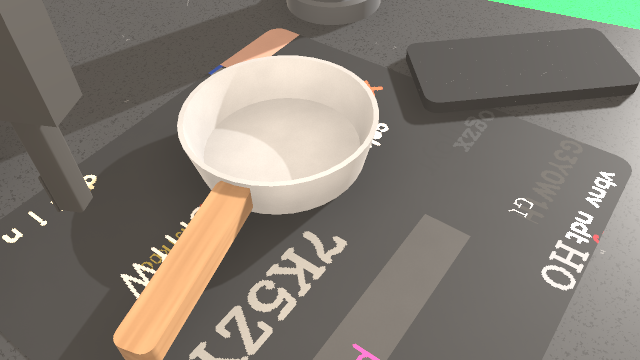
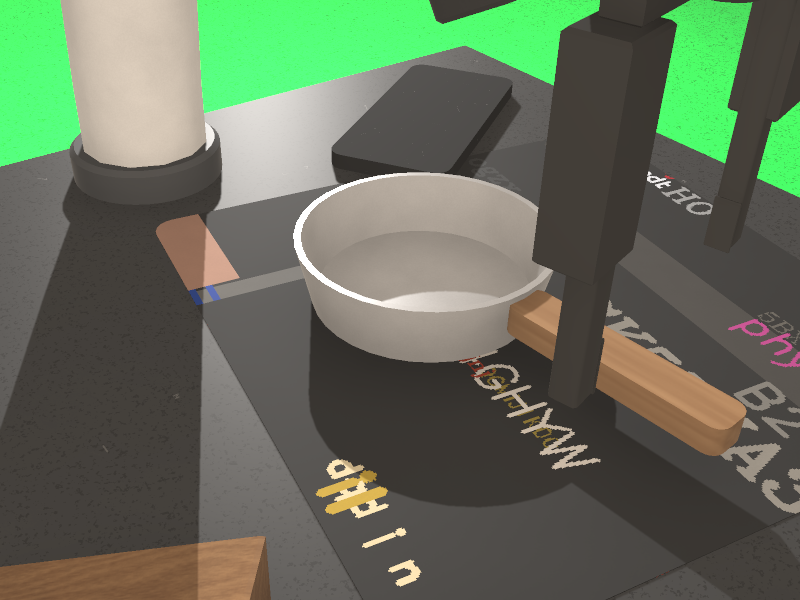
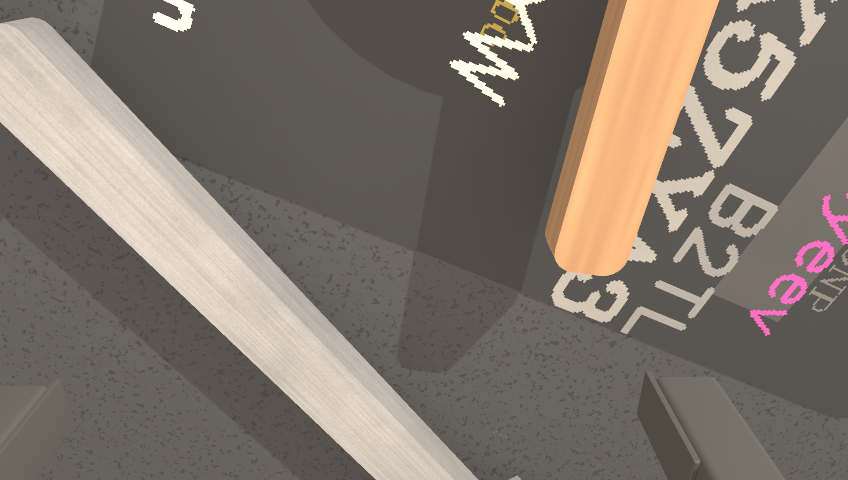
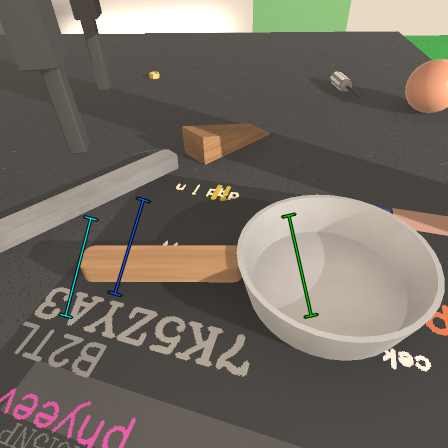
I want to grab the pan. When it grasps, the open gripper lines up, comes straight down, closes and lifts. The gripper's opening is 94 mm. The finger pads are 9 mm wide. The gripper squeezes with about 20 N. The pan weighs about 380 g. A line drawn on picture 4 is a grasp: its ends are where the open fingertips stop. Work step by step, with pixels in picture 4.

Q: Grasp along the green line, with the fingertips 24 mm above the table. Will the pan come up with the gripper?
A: Open fingertips: (311, 315) and (288, 215)
Way in: a finger hits the pan at (284, 203).
Answer: No
